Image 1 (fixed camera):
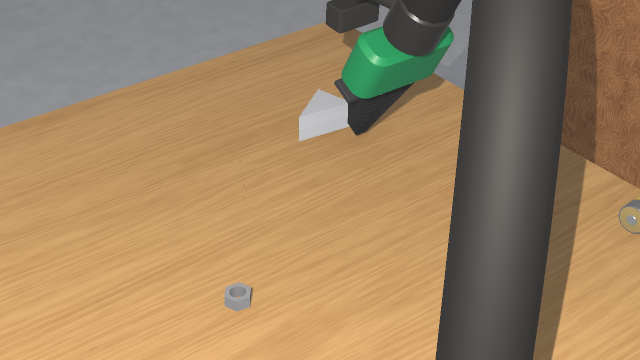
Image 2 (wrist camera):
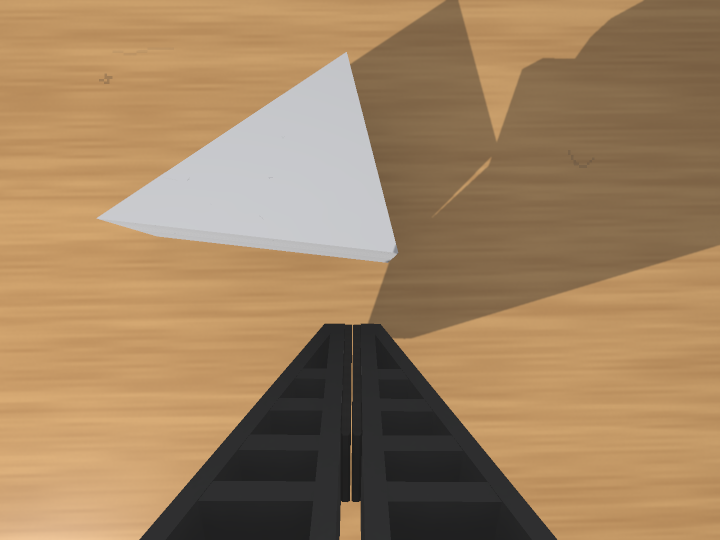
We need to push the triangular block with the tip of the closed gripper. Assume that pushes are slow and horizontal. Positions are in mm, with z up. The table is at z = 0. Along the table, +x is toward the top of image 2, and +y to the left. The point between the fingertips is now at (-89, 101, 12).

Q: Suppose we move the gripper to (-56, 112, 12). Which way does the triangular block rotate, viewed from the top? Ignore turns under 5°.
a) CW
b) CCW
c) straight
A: b

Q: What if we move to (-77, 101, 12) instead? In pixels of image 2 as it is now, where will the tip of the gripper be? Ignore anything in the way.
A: (352, 299)

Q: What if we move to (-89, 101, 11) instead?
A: (352, 352)

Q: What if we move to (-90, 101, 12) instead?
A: (352, 356)

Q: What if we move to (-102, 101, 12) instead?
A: (352, 414)
